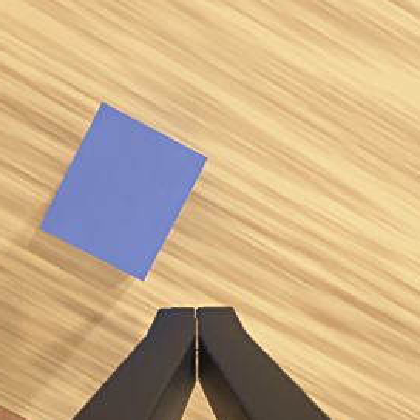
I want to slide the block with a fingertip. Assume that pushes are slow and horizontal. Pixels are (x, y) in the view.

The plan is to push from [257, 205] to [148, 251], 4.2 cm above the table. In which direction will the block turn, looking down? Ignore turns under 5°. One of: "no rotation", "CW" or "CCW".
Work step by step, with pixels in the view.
In the view, it goes mostly left.
The center of mass is at [131, 190]. Projected to the push's height, it's at [126, 192].
The push's line passes below the center of mass.
Pushing left, below the center of mass, turns it clockwise.
Answer: CW
